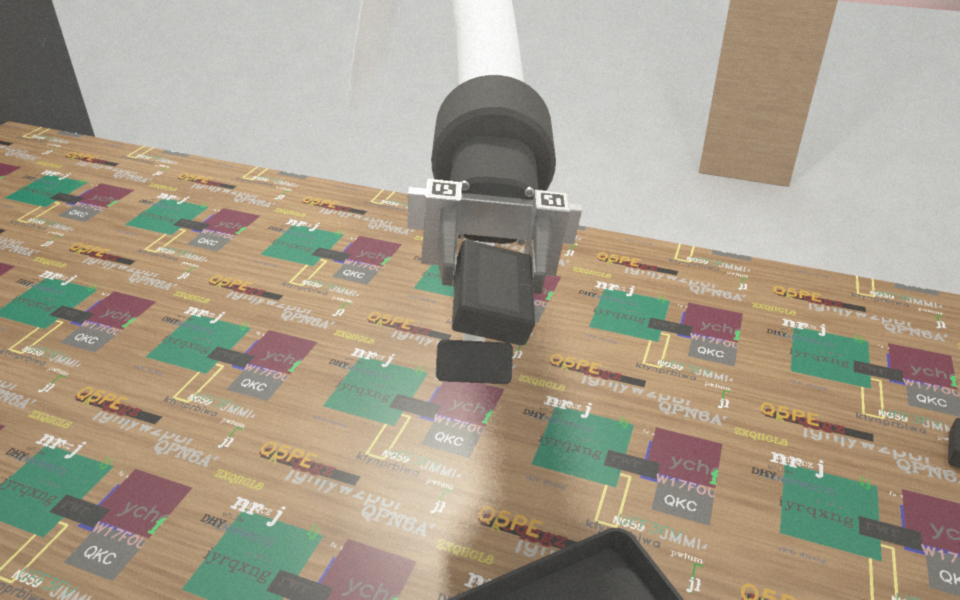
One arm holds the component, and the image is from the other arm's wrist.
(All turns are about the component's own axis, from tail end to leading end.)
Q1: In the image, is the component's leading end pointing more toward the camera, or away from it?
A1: toward

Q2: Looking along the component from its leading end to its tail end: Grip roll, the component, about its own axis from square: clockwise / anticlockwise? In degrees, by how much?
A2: 10.0° clockwise

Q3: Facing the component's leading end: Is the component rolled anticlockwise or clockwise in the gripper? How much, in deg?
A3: 10.0° clockwise

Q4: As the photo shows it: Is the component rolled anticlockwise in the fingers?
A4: no
